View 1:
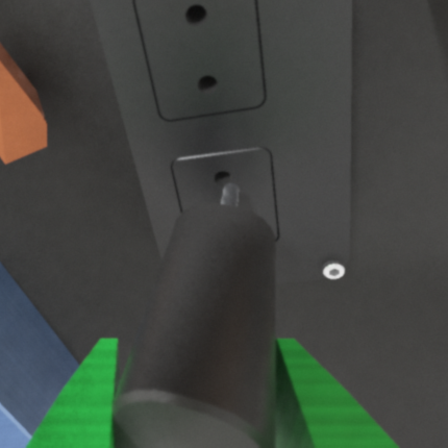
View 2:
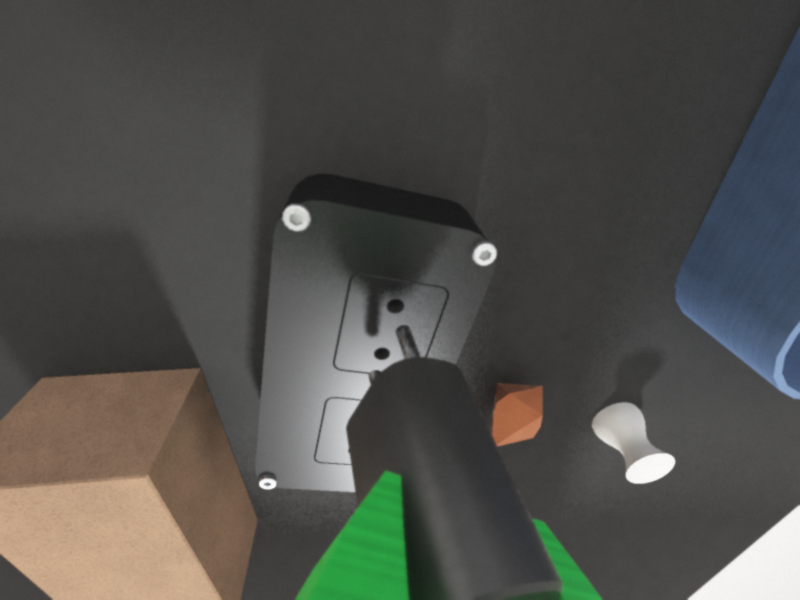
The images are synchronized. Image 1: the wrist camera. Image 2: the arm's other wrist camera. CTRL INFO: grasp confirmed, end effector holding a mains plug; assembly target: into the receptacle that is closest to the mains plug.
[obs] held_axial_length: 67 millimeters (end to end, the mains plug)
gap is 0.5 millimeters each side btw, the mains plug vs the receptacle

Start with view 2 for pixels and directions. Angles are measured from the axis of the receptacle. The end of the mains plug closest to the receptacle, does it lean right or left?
It leans left.
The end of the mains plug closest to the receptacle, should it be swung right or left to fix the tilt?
It should be swung right.
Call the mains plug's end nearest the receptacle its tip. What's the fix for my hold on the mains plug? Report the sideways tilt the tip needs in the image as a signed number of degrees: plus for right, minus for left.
8°
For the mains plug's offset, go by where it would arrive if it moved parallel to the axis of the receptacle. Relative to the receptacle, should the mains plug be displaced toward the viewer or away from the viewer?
Toward the viewer
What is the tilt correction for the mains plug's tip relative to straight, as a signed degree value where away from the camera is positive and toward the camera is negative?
+6°
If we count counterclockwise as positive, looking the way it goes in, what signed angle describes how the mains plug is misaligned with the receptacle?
-13°
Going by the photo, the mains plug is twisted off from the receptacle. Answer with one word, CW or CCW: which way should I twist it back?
CCW
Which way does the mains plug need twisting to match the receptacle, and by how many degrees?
Counterclockwise, 13°
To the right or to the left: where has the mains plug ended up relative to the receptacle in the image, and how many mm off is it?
To the left, 0.8 mm
